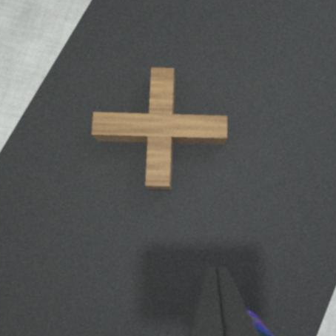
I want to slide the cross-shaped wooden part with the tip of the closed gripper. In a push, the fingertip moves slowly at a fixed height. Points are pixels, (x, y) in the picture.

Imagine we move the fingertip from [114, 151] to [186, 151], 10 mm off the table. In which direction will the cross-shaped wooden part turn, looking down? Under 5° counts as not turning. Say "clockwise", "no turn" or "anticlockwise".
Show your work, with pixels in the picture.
In the picture, it goes mostly right.
The center of mass is at [161, 128].
The push's line passes below the center of mass.
Pushing right, below the center of mass, turns it counterclockwise.
Answer: anticlockwise
